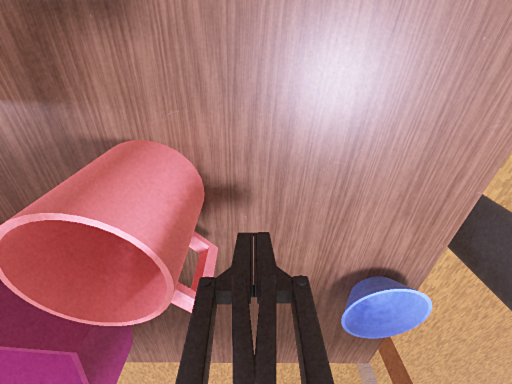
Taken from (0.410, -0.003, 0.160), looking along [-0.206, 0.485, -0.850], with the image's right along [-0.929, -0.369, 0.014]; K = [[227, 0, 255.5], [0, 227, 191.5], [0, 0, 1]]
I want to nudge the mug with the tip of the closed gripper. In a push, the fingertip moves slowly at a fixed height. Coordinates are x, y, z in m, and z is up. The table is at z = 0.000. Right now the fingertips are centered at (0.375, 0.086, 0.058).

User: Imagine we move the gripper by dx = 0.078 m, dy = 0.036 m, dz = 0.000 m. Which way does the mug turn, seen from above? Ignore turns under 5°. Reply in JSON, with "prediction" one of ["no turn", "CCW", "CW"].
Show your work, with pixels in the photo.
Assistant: The push goes from (253, 238) to (111, 245).
In the photo, it goes mostly left.
The center of mass is at (140, 222). Projected to the push's height, it's at (125, 245).
The push's line passes through the center of mass.
Pushing left, through the center of mass, slides it with almost no turn.
Answer: {"prediction": "no turn"}

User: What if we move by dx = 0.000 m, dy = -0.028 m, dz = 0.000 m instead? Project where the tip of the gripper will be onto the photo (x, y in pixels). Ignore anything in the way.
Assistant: (272, 202)
